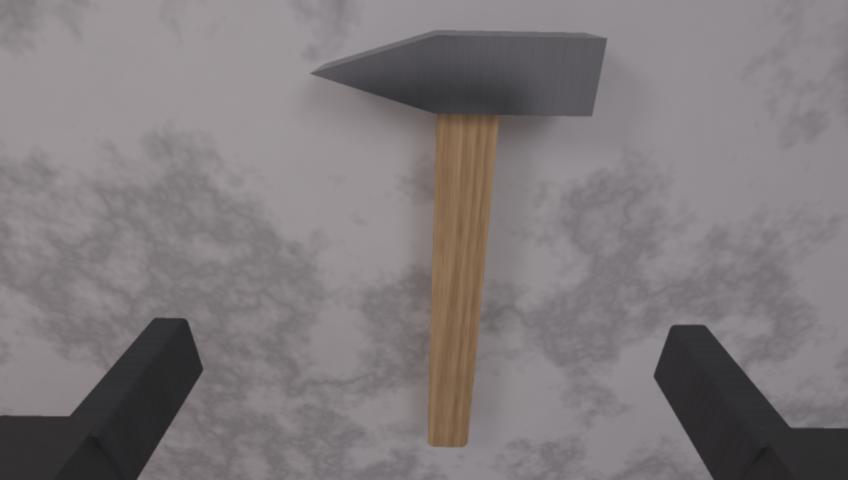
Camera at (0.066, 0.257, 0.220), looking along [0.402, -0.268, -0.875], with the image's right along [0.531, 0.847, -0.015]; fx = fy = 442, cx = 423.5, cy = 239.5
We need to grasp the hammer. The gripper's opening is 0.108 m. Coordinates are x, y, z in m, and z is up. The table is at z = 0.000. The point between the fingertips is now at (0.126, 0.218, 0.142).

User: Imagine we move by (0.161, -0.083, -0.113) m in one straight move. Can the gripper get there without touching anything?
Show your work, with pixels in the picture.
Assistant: Path of the gripper's tip: (427, 348) to (451, 436)
Height above the table: 0.142 m to 0.029 m
Nothing is in the way.
Answer: Yes

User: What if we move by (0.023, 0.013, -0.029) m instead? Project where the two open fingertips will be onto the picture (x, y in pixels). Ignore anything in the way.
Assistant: (328, 311) and (685, 315)

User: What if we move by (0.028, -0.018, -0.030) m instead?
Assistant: (261, 358) and (589, 363)

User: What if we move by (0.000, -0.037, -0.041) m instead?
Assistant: (176, 303) and (495, 307)

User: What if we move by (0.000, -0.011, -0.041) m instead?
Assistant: (232, 270) and (569, 274)

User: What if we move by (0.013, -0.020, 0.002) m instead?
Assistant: (173, 415) and (599, 421)

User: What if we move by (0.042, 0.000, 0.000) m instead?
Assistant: (310, 445) and (709, 451)
